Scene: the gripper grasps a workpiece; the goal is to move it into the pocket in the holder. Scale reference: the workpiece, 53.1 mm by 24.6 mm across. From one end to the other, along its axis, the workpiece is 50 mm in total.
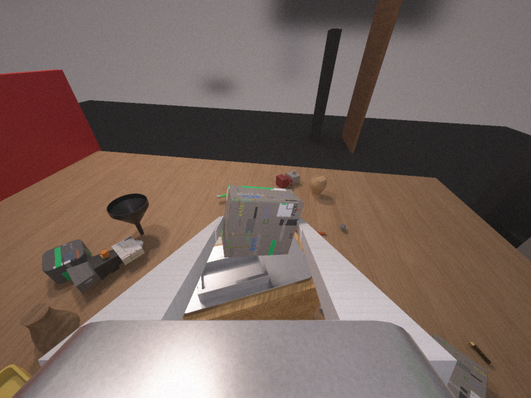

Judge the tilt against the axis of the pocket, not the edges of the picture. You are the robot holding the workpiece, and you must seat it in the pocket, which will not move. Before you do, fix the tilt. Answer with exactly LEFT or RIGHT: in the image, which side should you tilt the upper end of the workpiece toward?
LEFT
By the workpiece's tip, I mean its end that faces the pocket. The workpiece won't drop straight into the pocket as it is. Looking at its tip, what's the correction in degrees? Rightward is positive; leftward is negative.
+11°
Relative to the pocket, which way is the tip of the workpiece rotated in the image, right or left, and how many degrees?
Left, 11 degrees
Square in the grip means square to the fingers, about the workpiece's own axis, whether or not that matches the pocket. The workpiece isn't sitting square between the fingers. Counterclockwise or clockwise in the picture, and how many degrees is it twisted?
Counterclockwise, 16°
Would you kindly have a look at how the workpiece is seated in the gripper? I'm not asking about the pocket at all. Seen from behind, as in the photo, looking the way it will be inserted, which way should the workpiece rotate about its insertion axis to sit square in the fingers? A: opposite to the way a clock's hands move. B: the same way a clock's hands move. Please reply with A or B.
B
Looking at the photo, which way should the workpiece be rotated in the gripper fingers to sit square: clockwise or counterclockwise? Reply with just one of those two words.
clockwise
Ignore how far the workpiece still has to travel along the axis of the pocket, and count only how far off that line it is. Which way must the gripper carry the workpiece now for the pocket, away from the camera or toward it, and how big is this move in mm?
Toward the camera, 1.9 mm.
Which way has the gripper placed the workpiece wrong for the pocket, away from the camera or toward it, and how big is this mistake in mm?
Away from the camera, 1.9 mm.
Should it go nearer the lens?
Yes
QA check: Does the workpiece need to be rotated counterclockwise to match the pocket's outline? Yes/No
Yes
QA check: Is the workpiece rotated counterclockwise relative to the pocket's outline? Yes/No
No
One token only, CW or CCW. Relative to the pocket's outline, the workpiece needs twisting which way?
CCW
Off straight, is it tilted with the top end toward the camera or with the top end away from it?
Top away
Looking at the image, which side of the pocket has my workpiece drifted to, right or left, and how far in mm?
Right, 20.6 mm
